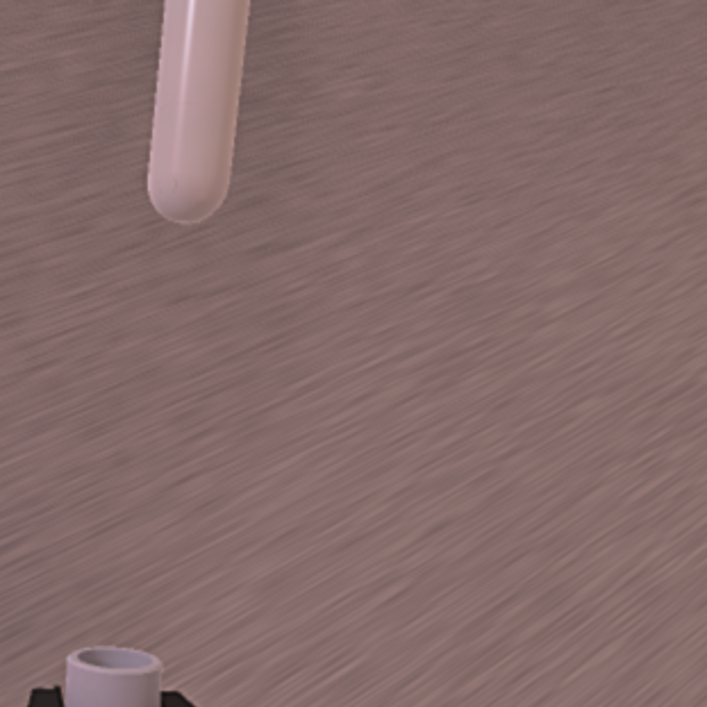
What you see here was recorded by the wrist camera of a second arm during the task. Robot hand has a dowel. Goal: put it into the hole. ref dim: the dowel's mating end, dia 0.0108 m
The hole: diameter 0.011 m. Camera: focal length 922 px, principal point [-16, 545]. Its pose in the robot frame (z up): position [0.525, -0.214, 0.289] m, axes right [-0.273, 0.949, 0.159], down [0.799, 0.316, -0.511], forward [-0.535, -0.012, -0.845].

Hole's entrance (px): [114, 658]
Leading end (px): [184, 222]
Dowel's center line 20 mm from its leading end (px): [200, 63]
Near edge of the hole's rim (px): [113, 668]
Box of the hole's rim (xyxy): [77, 648, 152, 668]
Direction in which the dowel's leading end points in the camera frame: [-0.07, 0.98, 0.17]
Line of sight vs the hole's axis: 75°
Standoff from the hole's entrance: 61.3 mm
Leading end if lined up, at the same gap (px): [137, 222]
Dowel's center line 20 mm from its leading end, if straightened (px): [193, 64]
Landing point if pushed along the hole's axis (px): [157, 662]
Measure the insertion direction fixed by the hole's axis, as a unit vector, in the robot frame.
[0.72, 0.28, -0.63]
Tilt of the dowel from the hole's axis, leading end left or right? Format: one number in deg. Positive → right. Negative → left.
-3
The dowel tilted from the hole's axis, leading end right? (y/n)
No
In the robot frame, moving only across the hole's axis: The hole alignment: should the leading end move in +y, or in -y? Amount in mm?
-y, 5.9 mm
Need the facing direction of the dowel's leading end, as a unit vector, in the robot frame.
[0.71, 0.24, -0.66]
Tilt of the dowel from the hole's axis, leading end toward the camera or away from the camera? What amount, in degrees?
Away, 1°
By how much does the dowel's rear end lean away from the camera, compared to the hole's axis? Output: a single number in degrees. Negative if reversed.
-1
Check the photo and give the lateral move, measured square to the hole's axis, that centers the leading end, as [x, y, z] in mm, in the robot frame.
[0.6, -5.9, -1.9]
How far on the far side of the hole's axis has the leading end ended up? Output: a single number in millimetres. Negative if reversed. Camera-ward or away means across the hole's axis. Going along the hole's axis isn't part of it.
-0.3
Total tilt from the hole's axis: 3°
